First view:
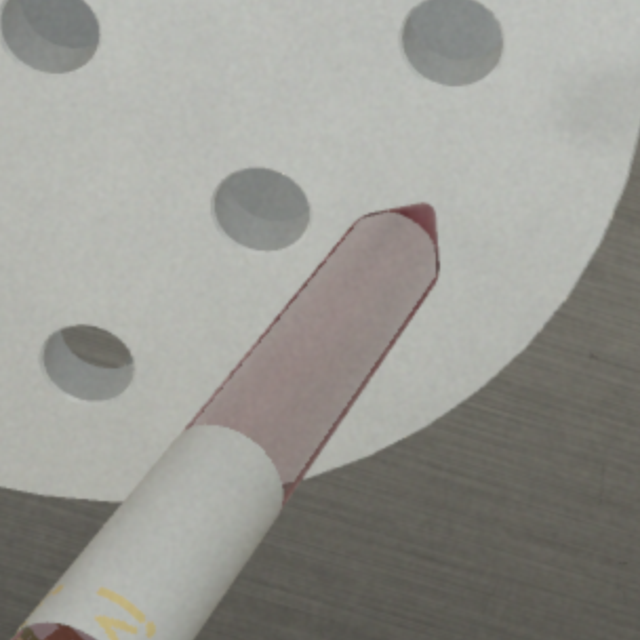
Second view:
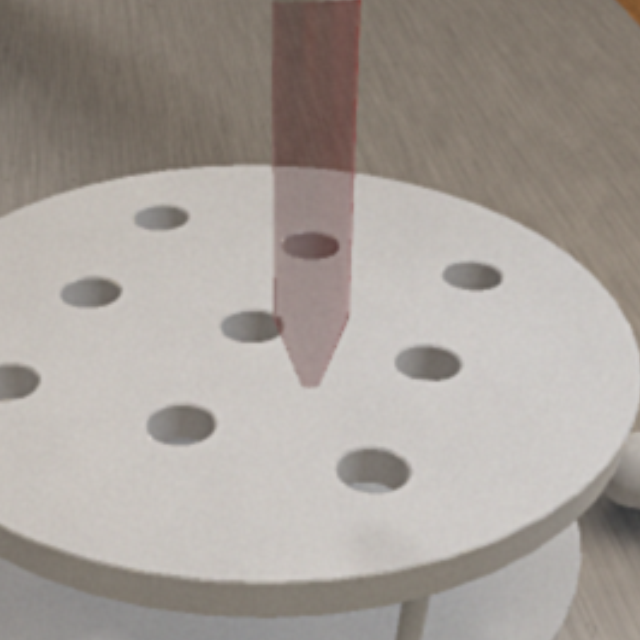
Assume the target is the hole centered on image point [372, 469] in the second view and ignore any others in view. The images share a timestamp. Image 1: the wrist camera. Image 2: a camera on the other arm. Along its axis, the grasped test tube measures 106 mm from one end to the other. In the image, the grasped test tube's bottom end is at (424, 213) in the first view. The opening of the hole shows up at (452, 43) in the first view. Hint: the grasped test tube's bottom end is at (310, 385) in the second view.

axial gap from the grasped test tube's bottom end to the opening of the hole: 1.95 cm

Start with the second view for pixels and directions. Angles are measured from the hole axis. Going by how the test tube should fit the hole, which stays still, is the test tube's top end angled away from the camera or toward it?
The top end is angled 13.2 degrees away from the camera.
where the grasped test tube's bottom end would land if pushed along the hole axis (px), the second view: (302, 482)

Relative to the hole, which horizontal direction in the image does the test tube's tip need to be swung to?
Left

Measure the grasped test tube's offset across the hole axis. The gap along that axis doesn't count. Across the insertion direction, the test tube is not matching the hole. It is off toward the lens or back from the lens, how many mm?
Toward the lens, 5.7 mm.

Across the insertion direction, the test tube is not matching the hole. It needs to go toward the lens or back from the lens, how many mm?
Back from the lens, 5.7 mm.

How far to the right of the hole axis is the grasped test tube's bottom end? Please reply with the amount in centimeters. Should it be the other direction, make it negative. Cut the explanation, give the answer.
-1.21

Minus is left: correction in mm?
12.1 mm
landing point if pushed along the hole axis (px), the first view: (443, 132)
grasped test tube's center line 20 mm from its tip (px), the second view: (312, 254)
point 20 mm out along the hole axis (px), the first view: (432, 119)
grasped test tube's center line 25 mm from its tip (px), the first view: (342, 323)
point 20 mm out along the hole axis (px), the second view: (386, 368)
